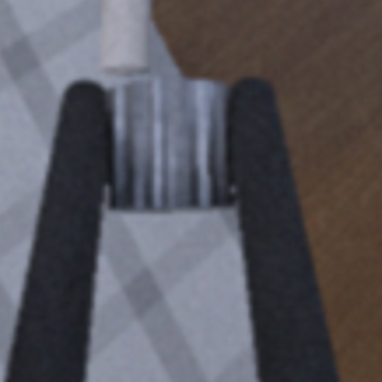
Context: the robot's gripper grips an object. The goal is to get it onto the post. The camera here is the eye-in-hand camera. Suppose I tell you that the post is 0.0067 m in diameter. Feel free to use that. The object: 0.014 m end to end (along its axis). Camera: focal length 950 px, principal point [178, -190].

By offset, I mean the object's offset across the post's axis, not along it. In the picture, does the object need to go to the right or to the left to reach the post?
It needs to go to the left.
